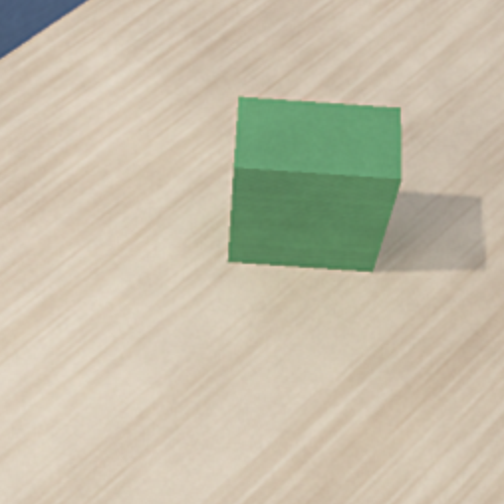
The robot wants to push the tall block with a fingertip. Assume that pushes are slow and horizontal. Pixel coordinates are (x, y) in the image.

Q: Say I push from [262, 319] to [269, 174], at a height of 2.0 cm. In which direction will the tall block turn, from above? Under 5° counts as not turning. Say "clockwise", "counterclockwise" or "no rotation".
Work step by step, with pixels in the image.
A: In the image, it goes mostly up.
The center of mass is at [309, 189]. Projected to the push's height, it's at [305, 210].
The push's line passes left of the center of mass.
Pushing up, left of the center of mass, turns it clockwise.
Answer: clockwise
